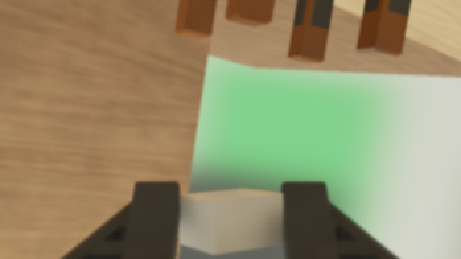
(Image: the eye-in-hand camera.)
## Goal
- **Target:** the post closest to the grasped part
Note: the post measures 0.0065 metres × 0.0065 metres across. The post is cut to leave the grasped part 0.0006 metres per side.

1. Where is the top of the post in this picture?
(247, 22)

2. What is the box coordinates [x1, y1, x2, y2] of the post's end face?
[228, 17, 267, 27]

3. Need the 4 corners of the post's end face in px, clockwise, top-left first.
(228, 20), (240, 17), (267, 24), (254, 27)

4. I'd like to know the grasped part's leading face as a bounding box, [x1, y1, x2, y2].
[176, 188, 284, 200]

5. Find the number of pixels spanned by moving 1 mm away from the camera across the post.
1.0

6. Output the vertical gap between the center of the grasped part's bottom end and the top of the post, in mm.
31 mm

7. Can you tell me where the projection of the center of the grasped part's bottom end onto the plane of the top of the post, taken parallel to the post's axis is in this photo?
(255, 23)

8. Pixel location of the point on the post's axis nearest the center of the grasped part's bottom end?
(220, 192)

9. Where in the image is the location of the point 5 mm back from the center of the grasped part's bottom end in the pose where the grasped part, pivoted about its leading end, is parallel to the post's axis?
(224, 220)

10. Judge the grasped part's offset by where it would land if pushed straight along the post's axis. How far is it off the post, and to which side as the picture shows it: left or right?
1 mm to the right

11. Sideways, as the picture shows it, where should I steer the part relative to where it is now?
Further left

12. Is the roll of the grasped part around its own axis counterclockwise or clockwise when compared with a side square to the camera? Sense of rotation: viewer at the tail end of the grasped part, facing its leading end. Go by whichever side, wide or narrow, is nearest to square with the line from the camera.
Clockwise

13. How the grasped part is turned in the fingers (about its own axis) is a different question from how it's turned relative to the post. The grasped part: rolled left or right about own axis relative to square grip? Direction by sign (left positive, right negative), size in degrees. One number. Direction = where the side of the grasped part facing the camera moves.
-28

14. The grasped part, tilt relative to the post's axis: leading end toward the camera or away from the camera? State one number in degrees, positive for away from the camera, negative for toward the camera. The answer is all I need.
0

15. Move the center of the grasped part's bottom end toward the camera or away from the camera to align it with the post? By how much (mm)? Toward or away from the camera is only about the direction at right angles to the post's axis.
0 mm

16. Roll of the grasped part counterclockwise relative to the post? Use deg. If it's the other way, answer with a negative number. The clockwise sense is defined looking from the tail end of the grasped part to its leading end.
-5
